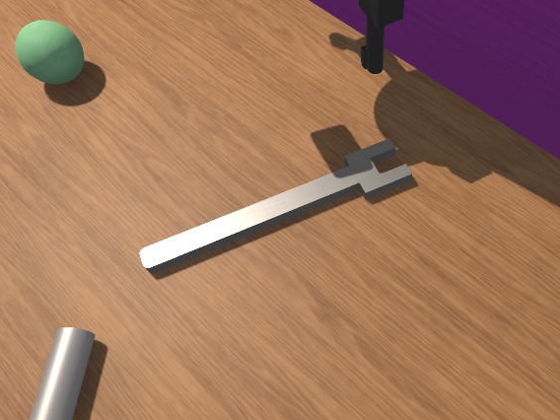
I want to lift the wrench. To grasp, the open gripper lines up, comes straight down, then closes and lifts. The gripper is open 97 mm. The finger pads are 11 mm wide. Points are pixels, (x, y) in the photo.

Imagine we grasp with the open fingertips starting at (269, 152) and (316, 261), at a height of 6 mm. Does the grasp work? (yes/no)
yes
